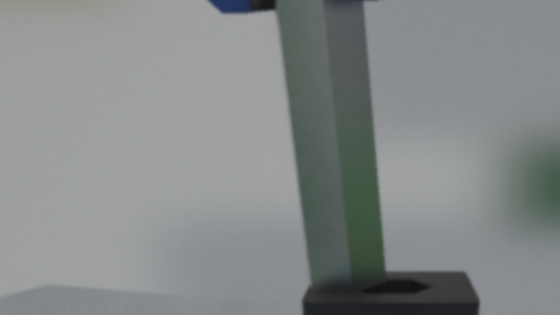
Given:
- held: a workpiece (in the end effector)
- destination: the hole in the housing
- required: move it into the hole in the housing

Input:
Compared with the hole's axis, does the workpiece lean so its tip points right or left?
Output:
right
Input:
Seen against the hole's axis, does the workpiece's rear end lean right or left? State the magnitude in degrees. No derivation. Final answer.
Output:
left, 5 deg
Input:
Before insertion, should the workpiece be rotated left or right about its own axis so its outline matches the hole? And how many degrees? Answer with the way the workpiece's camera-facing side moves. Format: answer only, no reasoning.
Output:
right, 20 deg
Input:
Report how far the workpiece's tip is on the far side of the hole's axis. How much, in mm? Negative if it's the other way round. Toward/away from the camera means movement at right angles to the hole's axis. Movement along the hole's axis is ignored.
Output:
-0.9
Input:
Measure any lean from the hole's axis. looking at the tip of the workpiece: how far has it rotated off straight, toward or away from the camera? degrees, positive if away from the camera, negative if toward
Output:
+5°
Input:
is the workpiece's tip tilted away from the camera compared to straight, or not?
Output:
yes
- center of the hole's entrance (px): [390, 285]
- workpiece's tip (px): [346, 280]
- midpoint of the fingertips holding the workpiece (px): [316, 4]
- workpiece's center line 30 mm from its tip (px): [327, 90]
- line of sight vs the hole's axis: 78 deg
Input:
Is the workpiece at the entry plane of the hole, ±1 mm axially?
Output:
yes
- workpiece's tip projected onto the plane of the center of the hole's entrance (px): [347, 286]
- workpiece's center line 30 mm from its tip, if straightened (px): [343, 89]
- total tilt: 7 deg
